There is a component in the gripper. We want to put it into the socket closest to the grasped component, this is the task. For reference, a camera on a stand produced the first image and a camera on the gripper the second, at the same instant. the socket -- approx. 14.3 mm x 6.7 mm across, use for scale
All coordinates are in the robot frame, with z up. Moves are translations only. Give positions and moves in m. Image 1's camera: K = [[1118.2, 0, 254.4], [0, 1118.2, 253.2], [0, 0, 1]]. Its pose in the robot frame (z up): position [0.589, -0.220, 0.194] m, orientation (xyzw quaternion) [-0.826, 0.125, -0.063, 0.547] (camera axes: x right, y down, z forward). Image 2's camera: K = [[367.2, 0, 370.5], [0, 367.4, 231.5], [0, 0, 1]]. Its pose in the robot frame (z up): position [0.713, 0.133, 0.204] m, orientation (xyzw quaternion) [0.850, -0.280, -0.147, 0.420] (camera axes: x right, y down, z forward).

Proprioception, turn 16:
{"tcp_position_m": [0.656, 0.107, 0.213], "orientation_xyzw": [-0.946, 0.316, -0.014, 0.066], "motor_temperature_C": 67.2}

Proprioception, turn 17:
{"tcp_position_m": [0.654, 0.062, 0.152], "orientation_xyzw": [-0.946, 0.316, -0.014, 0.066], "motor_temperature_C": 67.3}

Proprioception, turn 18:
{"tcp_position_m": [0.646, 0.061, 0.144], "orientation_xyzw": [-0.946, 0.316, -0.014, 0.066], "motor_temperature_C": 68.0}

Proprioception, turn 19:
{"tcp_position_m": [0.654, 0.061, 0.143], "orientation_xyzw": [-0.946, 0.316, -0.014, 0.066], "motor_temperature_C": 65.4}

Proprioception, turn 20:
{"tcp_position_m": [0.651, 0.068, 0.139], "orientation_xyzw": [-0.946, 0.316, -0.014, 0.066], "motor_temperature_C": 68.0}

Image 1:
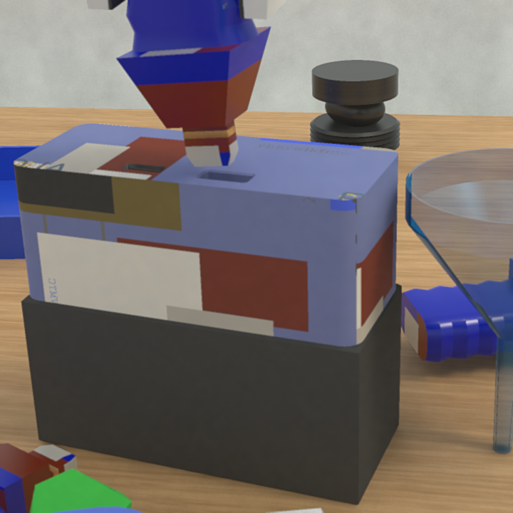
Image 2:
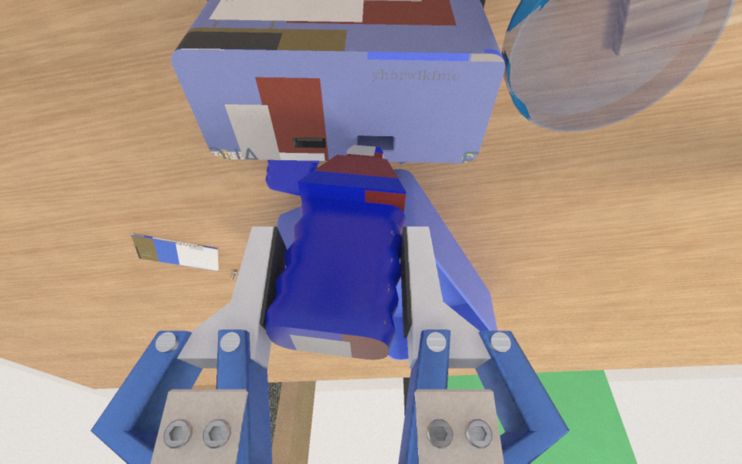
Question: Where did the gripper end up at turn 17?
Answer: [0.654, 0.062, 0.152]
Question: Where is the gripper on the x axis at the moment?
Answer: 0.651
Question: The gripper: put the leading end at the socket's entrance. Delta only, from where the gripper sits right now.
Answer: [0.003, -0.001, -0.003]
